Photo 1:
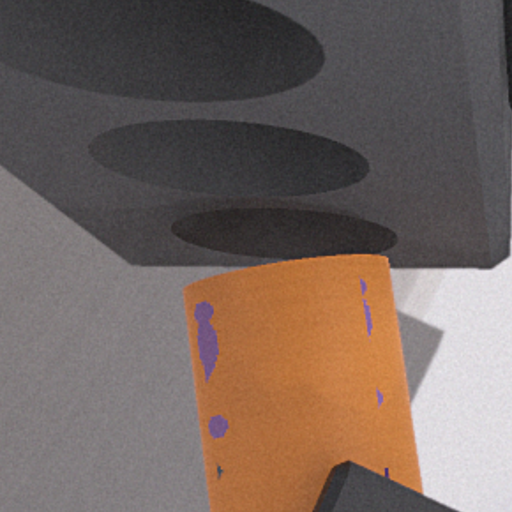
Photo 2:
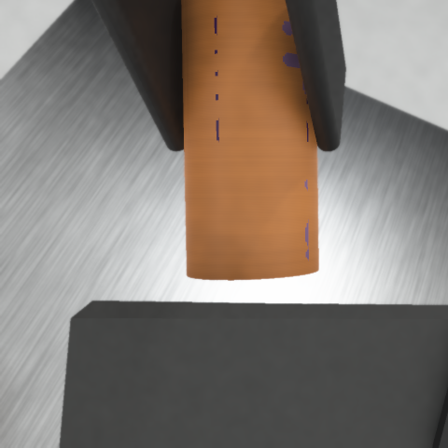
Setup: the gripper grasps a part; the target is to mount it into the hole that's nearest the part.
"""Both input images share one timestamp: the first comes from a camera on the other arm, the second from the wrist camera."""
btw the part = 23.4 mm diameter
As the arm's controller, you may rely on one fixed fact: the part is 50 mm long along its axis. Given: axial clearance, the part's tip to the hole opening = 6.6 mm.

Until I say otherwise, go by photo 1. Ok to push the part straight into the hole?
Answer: Not yet. Tilt the part's rear end 11 deg to the left and 4 deg nearer to the camera, pivoting on its tip. Shift the part 8.2 mm further from the camera. Then guide it straight in.
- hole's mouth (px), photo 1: (286, 235)
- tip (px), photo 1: (287, 275)
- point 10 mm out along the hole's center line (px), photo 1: (281, 316)
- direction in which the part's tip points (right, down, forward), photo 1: [-0.18, -0.97, 0.17]
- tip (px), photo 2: (254, 272)
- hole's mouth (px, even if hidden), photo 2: (205, 308)
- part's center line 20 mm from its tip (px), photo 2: (252, 162)
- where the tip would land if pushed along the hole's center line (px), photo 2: (252, 308)
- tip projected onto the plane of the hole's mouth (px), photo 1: (291, 220)
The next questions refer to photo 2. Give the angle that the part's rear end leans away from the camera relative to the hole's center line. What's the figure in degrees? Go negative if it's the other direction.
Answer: -11
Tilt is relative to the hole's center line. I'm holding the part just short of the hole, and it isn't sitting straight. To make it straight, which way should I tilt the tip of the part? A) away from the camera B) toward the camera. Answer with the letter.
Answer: B
